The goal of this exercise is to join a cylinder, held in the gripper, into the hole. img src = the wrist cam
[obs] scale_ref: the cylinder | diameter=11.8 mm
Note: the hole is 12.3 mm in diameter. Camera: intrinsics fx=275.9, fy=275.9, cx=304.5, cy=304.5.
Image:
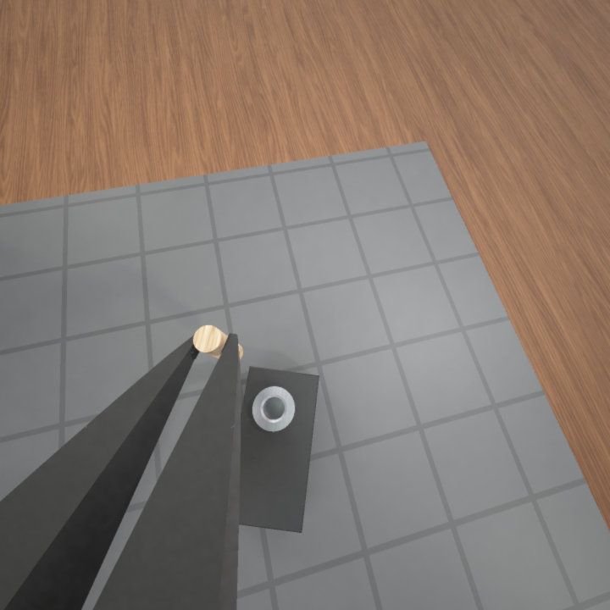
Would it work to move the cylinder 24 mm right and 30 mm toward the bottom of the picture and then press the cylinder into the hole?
No. Swing the cylinder's back end 2.8 degrees right, pivoting on its tip. Then make that move, and push it straight in.
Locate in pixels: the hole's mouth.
(273, 408)
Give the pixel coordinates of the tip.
(232, 352)
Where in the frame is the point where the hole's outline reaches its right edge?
(284, 408)
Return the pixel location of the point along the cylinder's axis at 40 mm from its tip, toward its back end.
(210, 340)
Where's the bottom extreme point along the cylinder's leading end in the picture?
(232, 363)
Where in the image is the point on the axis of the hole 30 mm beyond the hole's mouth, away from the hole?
(269, 411)
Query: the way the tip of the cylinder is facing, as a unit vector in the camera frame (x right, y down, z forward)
[0.00, 0.30, 0.95]
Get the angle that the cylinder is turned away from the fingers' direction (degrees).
46.4 degrees
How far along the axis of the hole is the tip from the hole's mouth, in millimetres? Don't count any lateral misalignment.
Can't tell exactly when looking along the axis: probably 0 to 7 mm. A side view would help.
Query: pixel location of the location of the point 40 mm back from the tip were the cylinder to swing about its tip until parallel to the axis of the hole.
(214, 340)
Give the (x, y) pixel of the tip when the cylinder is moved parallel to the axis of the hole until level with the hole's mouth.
(234, 354)
